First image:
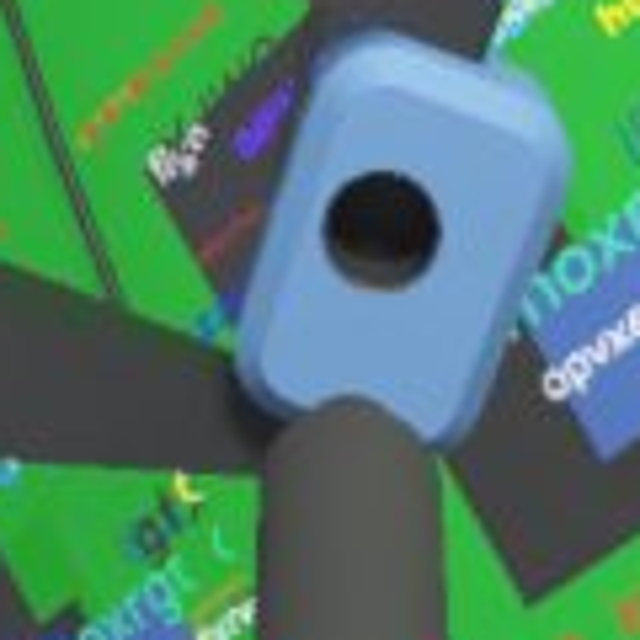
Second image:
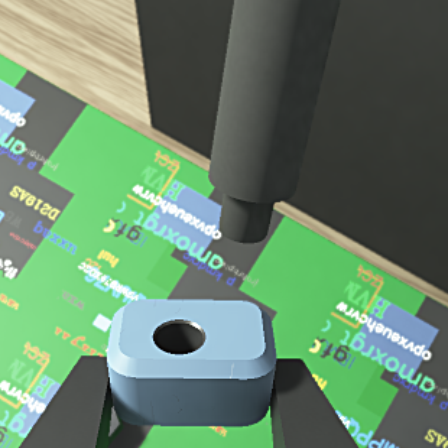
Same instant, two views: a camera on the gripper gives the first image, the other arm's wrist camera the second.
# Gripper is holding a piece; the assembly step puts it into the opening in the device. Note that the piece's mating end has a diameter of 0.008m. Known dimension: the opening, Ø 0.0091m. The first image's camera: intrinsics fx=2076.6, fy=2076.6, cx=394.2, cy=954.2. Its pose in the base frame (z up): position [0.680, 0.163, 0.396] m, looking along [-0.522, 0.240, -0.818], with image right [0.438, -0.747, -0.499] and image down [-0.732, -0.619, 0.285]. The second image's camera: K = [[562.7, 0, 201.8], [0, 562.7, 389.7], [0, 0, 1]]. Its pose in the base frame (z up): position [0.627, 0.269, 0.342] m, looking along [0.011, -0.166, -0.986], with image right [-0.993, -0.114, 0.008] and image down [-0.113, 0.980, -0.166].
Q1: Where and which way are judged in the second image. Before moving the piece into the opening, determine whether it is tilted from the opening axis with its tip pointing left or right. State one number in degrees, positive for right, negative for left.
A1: -5.8
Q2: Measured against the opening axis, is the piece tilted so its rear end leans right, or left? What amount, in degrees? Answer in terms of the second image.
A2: Right, 5.8°
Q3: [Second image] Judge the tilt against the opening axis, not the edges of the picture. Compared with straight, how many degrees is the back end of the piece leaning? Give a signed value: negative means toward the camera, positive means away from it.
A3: +2.3°
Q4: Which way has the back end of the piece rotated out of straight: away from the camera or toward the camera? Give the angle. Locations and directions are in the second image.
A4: Away from the camera, 2.3°
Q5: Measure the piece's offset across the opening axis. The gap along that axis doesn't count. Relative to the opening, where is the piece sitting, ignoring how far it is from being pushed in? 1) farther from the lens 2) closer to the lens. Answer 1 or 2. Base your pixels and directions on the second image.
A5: 1
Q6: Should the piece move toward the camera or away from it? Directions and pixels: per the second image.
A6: toward
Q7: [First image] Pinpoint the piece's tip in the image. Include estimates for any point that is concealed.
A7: [350, 441]
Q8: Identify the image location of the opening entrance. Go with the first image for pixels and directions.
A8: [381, 233]
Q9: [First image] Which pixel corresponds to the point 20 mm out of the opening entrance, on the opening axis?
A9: [385, 301]
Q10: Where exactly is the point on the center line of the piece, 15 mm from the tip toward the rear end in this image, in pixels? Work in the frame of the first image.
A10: [350, 534]
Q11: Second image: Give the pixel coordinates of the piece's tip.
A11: [242, 231]
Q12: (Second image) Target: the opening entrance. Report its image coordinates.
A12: [179, 336]
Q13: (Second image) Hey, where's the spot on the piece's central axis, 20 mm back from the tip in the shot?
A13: [268, 99]
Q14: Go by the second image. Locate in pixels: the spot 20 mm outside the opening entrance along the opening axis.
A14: [178, 243]
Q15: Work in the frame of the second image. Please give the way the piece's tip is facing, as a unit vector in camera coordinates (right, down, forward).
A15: [-0.12, 0.71, 0.70]
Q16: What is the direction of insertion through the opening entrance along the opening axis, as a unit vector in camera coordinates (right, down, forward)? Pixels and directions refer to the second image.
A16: [-0.02, 0.69, 0.73]
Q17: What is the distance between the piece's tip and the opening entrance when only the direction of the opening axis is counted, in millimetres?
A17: 21.9 mm
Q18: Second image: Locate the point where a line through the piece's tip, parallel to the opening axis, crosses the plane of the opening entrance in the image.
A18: [234, 334]
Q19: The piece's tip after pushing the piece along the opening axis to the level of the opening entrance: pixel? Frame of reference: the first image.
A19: [349, 354]
